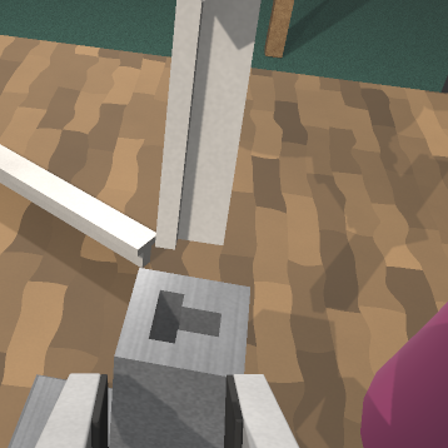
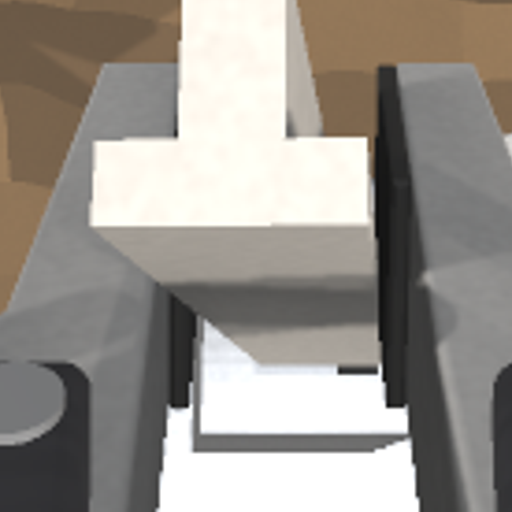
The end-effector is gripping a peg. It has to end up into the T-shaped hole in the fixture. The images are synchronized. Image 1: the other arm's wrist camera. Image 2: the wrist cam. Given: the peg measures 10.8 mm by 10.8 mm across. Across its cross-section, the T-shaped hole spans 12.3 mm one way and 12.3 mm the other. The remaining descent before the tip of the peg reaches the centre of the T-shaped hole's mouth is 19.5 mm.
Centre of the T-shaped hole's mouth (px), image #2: (316, 306)
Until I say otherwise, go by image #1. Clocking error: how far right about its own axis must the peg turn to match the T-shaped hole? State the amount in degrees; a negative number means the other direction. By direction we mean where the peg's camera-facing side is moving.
0
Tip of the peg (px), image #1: (192, 233)
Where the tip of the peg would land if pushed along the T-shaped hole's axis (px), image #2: (304, 322)
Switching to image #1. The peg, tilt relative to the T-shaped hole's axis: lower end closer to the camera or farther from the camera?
Closer
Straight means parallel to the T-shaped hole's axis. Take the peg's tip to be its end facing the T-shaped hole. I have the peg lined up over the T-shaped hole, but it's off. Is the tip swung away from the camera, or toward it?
Toward the camera.
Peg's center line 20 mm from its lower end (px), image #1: (205, 123)
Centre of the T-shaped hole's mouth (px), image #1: (187, 319)
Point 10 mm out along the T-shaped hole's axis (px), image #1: (193, 280)
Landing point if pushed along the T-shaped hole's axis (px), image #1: (180, 313)
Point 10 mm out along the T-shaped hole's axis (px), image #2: (325, 294)
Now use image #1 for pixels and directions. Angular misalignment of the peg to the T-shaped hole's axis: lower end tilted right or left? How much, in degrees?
1° right
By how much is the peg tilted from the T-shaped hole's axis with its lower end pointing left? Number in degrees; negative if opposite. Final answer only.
-1
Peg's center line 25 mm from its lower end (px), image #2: (308, 266)
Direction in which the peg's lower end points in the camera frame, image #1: [-0.09, 0.86, 0.50]
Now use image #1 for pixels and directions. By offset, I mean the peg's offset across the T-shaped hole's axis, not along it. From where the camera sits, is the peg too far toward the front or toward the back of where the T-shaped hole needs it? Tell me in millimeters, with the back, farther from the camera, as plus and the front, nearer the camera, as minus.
+1 mm
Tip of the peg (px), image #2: (321, 298)
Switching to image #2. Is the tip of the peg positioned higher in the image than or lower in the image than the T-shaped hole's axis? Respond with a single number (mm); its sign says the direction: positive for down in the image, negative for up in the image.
1
